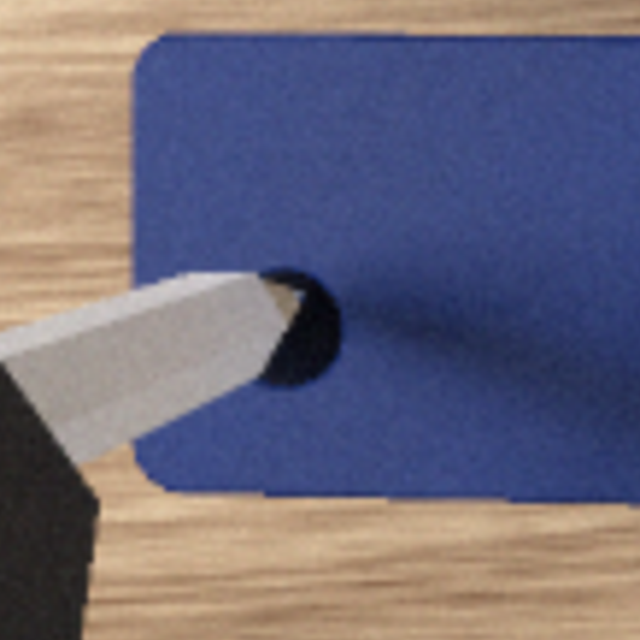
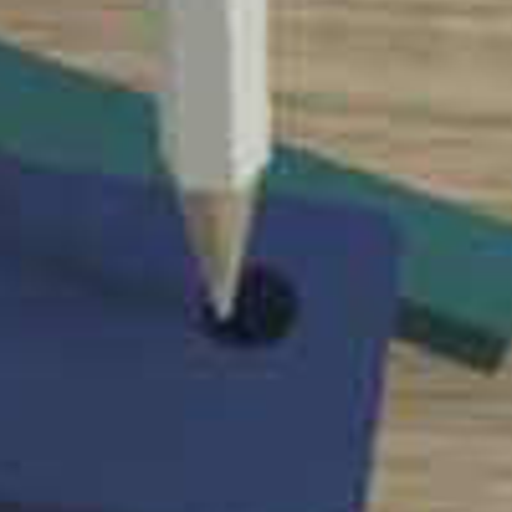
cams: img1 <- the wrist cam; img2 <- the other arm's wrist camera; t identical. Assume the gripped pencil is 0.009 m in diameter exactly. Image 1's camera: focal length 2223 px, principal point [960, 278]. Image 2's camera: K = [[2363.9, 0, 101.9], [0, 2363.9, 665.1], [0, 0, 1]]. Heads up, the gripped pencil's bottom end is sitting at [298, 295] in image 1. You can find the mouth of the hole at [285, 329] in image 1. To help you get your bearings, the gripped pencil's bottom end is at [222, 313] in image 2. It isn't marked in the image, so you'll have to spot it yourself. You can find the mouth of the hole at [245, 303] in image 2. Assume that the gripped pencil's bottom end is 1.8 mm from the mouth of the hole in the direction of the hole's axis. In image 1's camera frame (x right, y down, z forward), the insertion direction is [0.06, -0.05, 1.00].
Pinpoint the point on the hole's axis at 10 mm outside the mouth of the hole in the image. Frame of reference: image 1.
[239, 338]
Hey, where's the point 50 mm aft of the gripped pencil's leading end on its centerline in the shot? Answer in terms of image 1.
[65, 388]
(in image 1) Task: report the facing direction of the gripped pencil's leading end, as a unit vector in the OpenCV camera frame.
[-0.01, -0.10, 0.99]
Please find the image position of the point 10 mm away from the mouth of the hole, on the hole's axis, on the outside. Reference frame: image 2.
[250, 229]
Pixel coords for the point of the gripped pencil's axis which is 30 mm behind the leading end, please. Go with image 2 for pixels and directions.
[210, 52]
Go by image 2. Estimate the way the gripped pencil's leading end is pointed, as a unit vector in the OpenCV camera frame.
[0.07, 0.57, 0.82]
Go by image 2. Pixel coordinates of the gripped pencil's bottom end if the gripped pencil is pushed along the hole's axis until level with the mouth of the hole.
[221, 325]
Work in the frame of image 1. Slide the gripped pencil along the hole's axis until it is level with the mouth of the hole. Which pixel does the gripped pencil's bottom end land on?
[305, 294]
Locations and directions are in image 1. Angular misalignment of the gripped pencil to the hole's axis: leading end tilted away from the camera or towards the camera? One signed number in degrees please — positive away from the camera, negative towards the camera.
4
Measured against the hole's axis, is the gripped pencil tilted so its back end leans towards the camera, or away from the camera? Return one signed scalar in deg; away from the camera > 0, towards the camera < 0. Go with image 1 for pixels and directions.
-4
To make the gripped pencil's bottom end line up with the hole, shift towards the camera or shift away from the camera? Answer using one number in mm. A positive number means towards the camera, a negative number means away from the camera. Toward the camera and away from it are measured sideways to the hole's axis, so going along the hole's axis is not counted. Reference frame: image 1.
-2.3
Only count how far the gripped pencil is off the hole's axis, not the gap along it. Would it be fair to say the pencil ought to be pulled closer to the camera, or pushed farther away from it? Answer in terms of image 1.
pushed
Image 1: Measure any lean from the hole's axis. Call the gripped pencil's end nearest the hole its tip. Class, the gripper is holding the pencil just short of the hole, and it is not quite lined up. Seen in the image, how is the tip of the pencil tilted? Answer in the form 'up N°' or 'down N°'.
up 4°
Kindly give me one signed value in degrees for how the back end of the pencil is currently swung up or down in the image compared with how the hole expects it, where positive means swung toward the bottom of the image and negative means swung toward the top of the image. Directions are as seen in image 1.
+4°
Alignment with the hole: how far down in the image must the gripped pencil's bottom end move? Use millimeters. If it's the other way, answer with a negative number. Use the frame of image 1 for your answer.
2.5
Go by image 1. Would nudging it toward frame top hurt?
Yes
